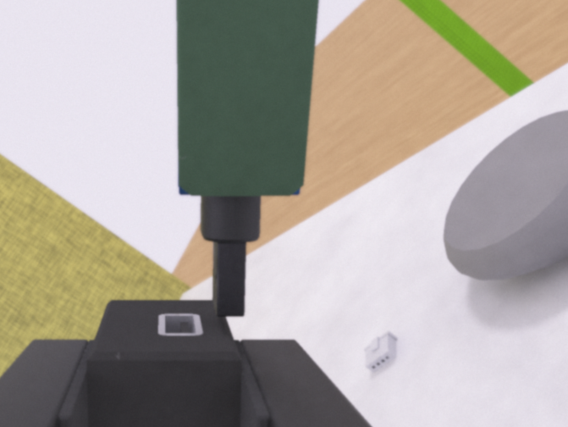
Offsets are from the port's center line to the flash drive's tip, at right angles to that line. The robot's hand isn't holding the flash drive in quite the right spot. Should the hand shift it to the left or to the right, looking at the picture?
It should shift it to the left.
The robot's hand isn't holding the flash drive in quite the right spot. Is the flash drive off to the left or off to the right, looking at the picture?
It's off to the right.
